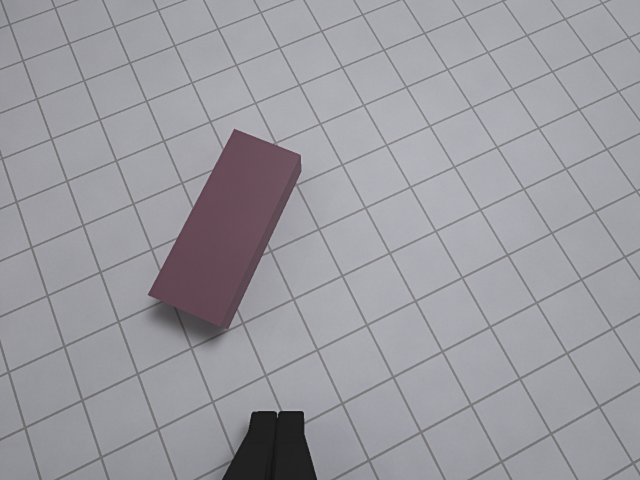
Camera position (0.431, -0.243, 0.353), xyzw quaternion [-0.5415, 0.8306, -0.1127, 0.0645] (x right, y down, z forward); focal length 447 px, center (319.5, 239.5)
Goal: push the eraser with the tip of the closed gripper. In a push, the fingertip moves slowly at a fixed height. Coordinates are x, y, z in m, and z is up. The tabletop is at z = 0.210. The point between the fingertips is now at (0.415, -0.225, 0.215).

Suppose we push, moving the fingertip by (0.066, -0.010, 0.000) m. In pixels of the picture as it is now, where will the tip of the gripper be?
(229, 222)

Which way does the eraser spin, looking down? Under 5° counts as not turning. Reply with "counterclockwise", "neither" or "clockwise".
clockwise
